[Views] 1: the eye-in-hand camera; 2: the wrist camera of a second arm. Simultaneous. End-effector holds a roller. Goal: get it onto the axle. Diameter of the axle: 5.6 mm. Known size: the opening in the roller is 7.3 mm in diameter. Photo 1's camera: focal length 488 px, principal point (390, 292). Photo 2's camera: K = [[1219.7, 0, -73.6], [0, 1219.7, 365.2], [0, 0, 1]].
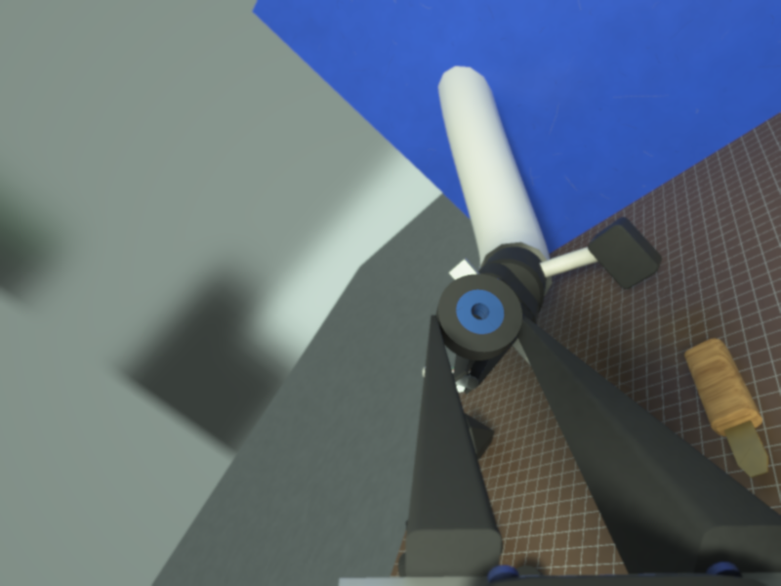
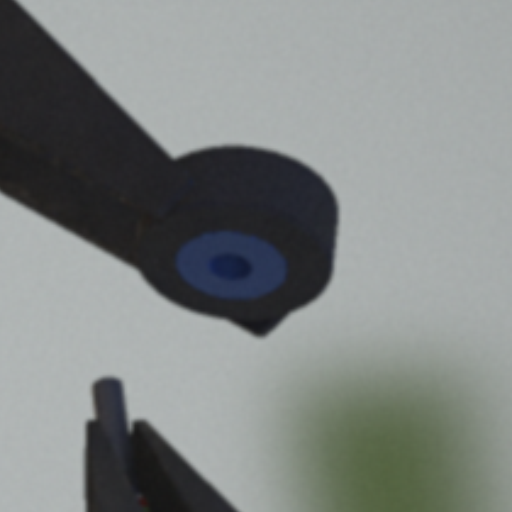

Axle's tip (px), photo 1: (472, 383)
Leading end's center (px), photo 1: (474, 322)
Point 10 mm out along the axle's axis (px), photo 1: (478, 384)
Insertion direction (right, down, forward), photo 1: [-0.07, 0.12, 0.99]
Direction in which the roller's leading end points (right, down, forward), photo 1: [-0.02, 0.41, 0.91]
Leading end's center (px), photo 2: (230, 267)
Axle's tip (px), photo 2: (106, 384)
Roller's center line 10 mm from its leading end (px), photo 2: (237, 221)
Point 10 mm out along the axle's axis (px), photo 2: (101, 340)
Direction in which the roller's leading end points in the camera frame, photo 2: [-0.25, 0.83, -0.49]
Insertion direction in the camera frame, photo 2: [0.01, 0.77, -0.64]
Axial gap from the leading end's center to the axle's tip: 13 mm
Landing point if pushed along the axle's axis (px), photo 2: (243, 323)
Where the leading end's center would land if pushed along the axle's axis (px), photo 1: (467, 324)
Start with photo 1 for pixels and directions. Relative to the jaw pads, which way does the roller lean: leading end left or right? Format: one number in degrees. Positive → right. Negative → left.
-2
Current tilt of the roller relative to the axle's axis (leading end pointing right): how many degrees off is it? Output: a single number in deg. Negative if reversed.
3
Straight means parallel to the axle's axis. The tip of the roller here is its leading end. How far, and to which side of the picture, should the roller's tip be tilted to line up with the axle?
3° to the left
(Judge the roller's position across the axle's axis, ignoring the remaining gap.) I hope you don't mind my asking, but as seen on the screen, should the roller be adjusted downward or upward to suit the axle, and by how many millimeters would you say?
Downward, 26 mm
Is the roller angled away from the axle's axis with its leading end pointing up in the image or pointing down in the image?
Down
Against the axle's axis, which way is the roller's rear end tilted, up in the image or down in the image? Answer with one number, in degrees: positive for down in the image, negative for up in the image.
-17
